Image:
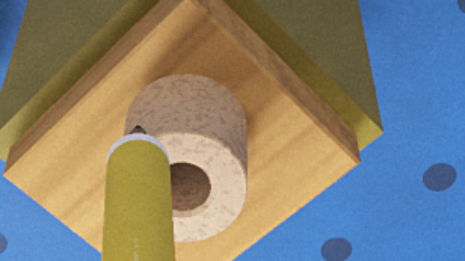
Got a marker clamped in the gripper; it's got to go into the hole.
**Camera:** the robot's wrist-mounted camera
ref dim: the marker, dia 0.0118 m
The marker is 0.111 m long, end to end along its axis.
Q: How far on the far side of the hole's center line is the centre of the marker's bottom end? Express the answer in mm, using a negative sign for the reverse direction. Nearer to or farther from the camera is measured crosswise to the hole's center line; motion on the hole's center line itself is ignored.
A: -19
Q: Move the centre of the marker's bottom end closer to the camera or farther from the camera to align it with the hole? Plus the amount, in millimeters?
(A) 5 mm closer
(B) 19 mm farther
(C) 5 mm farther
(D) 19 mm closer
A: B
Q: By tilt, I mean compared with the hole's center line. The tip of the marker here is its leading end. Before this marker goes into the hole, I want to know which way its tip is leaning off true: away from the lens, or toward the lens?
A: Away from the lens
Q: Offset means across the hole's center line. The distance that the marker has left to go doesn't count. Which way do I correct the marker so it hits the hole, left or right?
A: right
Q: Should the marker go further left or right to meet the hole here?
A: right
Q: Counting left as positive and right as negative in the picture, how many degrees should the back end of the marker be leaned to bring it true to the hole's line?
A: 3°
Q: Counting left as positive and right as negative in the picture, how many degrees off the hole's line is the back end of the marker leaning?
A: -3°
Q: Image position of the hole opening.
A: [182, 189]
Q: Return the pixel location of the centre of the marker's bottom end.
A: [137, 128]
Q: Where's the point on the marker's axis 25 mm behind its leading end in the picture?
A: [138, 180]
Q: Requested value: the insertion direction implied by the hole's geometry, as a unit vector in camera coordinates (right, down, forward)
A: [0.06, -0.70, 0.71]
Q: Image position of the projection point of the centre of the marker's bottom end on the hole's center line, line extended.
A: [181, 210]
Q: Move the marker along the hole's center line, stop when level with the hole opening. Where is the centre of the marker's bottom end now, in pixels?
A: [140, 108]
